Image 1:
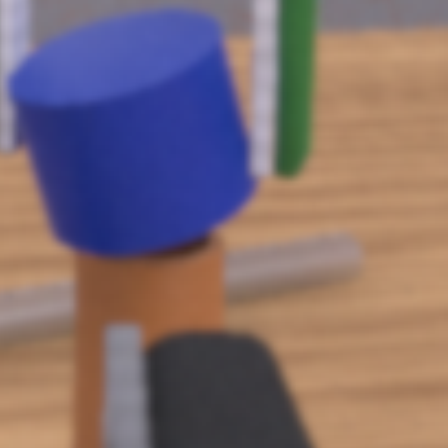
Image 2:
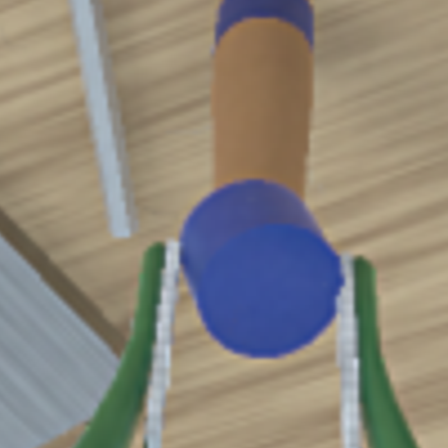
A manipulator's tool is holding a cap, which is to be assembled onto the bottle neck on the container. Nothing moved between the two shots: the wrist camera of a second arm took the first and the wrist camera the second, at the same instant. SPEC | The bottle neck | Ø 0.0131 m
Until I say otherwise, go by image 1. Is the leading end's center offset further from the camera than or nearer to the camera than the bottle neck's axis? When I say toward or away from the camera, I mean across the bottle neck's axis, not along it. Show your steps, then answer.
Image 1: leading end at (154, 202), bottle neck at (149, 237)
Image 2: leading end at (247, 243), bottle neck at (256, 251)
Let g be the gap along the axis, d the offset away from image 1's camera, and s the offset to the right in image 1
s ≈ 0.3 mm
In image 1 it looks 2.9 mm out along the axis: 0.94 g + 0.34 d = 2.9
In image 2 it looks -1.0 mm out along the axis: 0.58 g + 0.8 d + 0.15 s = -1.0
Solving: g = 4.8 mm, d = -4.8 mm
Answer: nearer

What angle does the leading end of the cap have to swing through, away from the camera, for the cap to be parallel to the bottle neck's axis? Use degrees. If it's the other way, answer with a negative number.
-7

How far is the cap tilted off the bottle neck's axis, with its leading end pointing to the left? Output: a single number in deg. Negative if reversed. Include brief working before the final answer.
Leading end at (154, 202)
10 mm back along its center line: (124, 95)
If it were straight, that would be at (156, 86)
The difference has a component of 31.9 px to the left
At about 12.18 px/mm, that's 31.9 / 12.18 = 2.6 mm
Its rear end leans asin(2.6 / 10) = 15° that way, so its leading end points to the right
Answer: -15
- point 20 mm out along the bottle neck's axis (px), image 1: (153, 12)
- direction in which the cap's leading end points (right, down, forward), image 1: [0.27, 0.92, 0.30]
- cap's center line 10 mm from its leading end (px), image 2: (264, 278)
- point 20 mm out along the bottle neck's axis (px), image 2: (252, 348)
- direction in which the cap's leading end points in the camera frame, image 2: [-0.17, -0.34, 0.92]
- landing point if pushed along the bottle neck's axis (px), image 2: (248, 222)
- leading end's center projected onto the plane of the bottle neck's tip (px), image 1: (153, 256)
